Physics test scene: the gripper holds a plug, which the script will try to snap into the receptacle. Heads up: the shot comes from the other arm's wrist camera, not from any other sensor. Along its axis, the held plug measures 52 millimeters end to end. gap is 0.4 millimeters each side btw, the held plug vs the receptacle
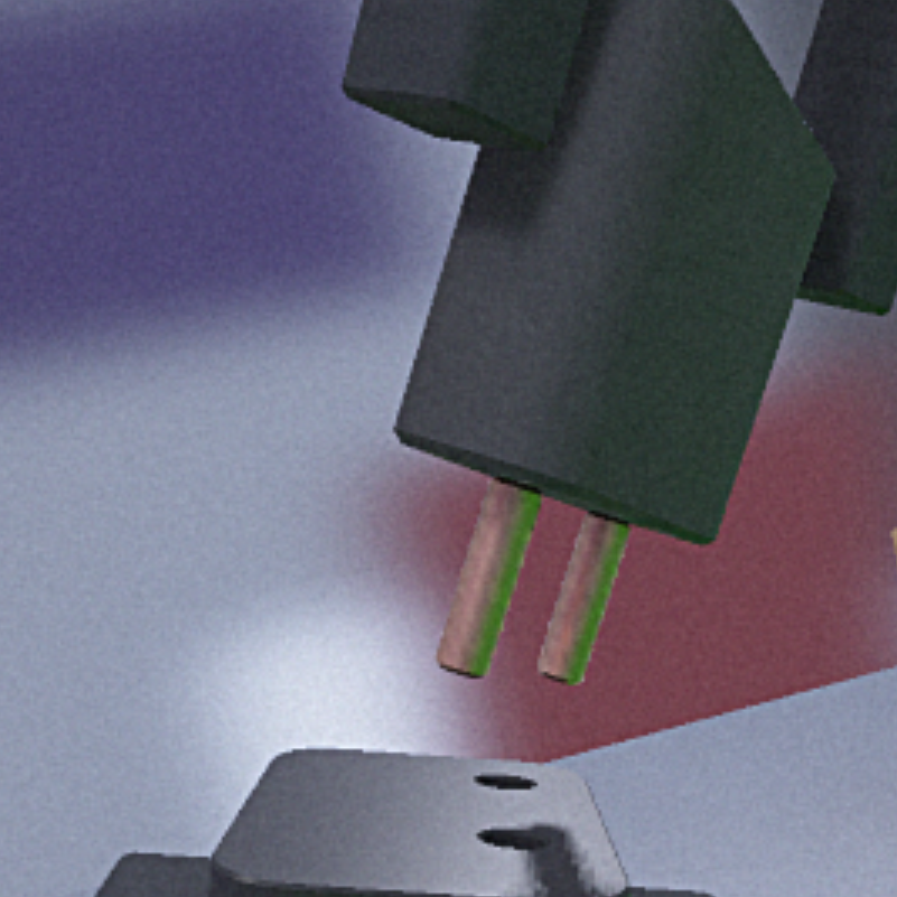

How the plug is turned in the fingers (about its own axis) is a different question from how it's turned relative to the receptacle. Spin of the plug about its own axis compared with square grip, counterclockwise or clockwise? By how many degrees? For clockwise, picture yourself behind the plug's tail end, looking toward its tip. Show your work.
Across its tip, its midline runs from (491, 668) to (533, 684)
Square in the fingers, that would run from (495, 669) to (529, 683)
So it's rolled about 15° counterclockwise
So: Counterclockwise, 15°
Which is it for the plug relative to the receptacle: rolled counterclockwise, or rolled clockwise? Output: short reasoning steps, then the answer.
Across its tip, its midline runs from (491, 668) to (533, 684)
Matched to the receptacle, that would run from (488, 669) to (535, 683)
So it's rolled about 30° clockwise
So: Clockwise
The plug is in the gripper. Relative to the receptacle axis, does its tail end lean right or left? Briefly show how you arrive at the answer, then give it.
Tip at (512, 676)
50 mm back along its center line: (695, 98)
If it were straight, that would be at (564, 65)
The difference has a component of 134.2 px right
At about 12.3 px/mm, that's 134.2 / 12.3 = 10.9 mm
Its tail end leans asin(10.9 / 50) = 13° that way, so its tip points left
So: Right
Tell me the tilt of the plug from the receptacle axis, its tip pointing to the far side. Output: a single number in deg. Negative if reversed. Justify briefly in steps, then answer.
If it were straight, the plug would be seen about 81° from end-on
It's seen about 83° from end-on
Its tail end leans 83 - 81 = 2° to the far side, so its tip points to the near side
So: -2
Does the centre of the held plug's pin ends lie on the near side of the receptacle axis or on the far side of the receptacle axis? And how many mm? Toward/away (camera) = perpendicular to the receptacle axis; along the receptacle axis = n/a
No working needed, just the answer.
Far side, 1.7 mm
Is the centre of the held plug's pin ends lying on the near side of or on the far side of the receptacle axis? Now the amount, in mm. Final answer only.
Far side, 1.7 mm
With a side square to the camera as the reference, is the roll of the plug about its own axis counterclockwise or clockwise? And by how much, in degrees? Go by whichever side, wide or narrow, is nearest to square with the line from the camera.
Clockwise, 25°
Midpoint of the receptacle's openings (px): (509, 807)
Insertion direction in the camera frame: [-0.09, 0.99, 0.12]
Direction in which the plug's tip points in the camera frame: [-0.30, 0.95, 0.08]
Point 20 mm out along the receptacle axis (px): (529, 573)
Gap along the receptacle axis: 11.0 mm
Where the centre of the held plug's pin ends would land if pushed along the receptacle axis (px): (501, 802)
